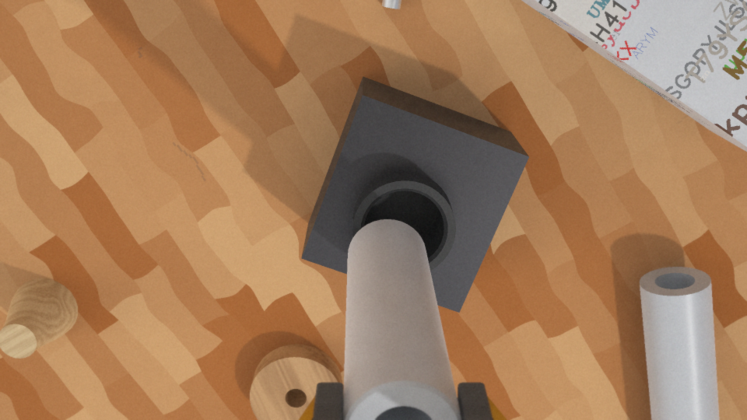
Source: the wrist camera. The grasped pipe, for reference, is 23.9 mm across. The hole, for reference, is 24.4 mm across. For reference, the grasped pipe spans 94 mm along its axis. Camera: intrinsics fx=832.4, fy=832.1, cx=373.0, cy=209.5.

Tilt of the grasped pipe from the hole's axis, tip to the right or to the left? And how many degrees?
0°

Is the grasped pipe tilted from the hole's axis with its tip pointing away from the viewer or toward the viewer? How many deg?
0°

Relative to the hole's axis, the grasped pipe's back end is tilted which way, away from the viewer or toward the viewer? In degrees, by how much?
0°

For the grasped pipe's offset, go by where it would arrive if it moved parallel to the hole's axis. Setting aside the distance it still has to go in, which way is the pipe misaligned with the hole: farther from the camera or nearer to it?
Farther

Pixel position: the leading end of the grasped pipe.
(387, 256)

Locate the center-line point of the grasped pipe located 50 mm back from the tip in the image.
(393, 332)

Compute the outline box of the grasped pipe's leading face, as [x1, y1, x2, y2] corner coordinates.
[347, 219, 426, 292]

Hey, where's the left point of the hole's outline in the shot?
(364, 234)

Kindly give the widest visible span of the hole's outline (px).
80 px

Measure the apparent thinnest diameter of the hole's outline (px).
75 px

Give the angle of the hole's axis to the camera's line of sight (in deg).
20°

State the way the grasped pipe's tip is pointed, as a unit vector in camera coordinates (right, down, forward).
[-0.02, -0.32, 0.95]

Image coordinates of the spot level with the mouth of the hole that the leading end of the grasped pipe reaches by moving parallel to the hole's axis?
(386, 253)
